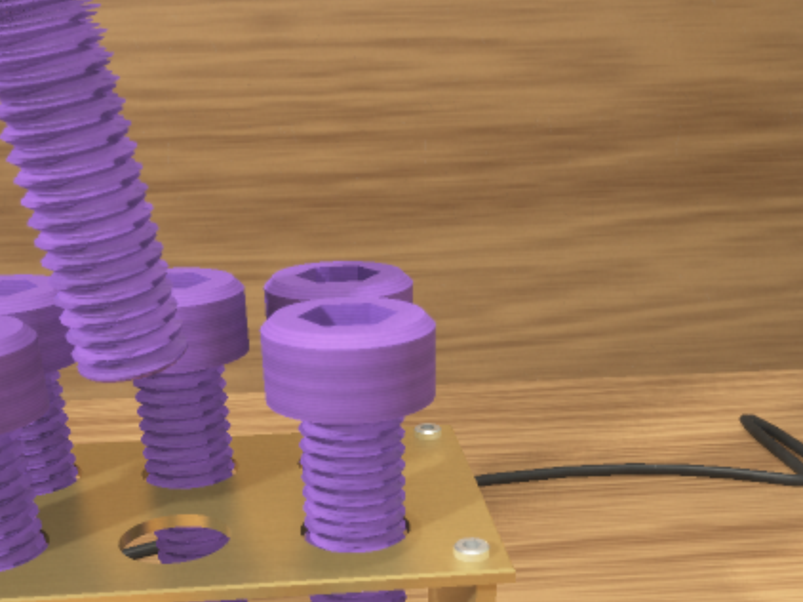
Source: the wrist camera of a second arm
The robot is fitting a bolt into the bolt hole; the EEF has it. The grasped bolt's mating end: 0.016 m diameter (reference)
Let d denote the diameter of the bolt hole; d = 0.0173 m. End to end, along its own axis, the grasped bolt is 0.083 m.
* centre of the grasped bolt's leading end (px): [133, 359]
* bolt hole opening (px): [175, 537]
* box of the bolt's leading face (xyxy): [82, 338, 184, 382]
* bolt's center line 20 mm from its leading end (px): [91, 214]
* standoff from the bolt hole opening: 28.6 mm
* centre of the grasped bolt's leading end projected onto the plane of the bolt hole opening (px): [159, 542]
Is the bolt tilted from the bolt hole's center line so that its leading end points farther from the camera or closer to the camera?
farther
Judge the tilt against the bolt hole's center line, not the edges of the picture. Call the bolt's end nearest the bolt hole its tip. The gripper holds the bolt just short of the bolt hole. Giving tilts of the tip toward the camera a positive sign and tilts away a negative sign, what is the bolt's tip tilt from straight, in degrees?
-6°
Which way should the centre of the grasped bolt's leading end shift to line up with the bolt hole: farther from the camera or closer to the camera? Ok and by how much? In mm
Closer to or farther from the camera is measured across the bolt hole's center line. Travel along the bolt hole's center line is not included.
1.0 mm farther
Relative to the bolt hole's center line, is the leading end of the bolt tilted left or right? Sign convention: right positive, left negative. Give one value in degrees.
+8
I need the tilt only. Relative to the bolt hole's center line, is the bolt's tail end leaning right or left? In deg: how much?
8° left
